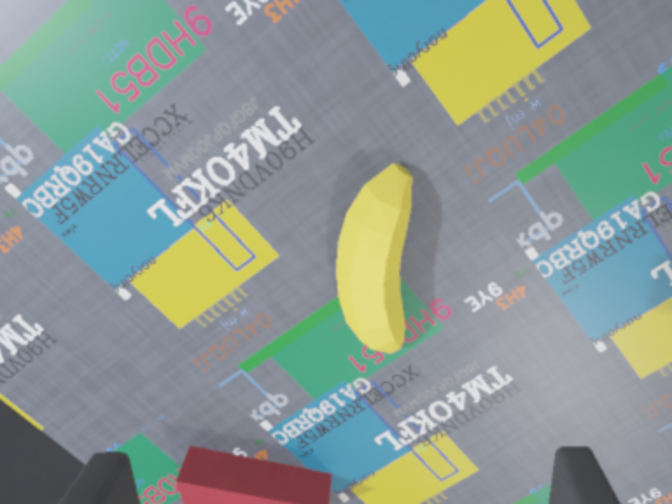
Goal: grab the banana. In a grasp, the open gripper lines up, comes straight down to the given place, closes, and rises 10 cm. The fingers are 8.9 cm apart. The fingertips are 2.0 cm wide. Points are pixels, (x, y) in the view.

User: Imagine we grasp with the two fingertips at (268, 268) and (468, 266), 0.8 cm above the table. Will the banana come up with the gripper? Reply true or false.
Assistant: true
